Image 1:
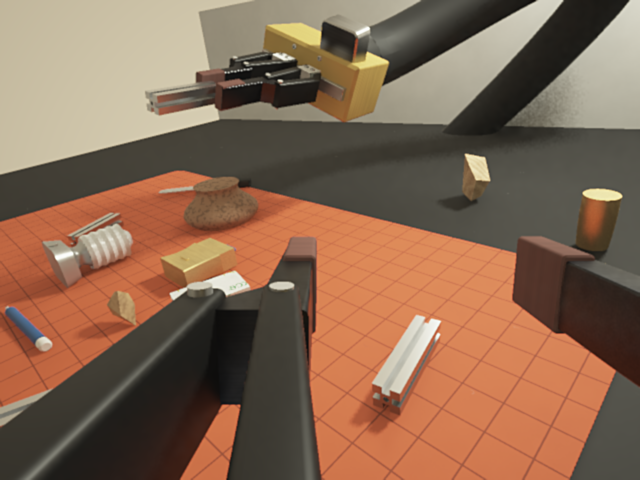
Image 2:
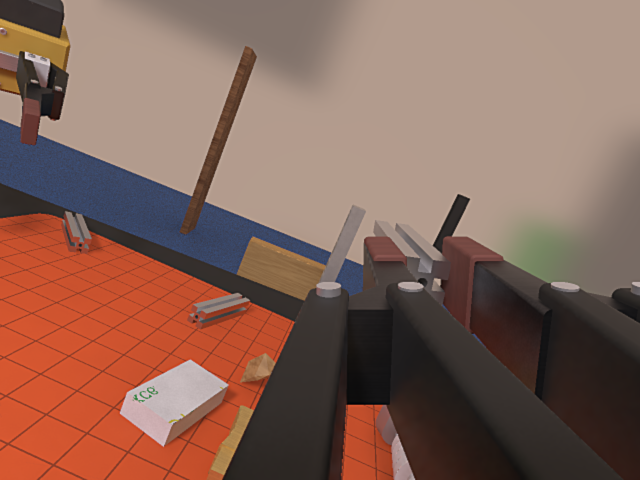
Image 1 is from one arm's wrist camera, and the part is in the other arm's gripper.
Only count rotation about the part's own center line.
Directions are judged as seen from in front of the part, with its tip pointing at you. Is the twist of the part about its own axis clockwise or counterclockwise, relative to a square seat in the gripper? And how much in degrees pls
Counterclockwise, 8°

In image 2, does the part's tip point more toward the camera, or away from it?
Away

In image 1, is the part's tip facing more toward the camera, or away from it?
Toward
